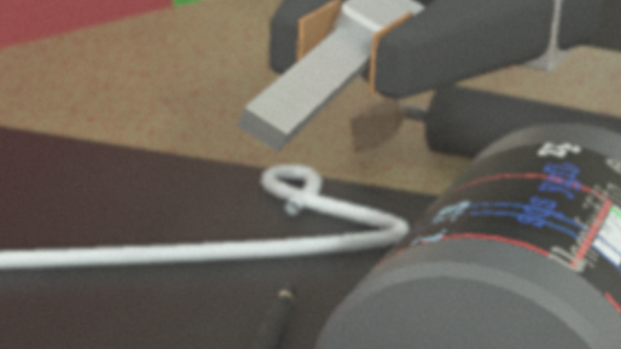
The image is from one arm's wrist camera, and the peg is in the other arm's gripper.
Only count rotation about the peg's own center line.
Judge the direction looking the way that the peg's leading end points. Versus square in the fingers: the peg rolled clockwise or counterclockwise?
counterclockwise

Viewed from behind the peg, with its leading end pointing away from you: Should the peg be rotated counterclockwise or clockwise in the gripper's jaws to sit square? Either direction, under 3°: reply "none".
clockwise

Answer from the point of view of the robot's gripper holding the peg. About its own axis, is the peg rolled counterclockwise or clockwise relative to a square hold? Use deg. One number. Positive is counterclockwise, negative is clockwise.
23
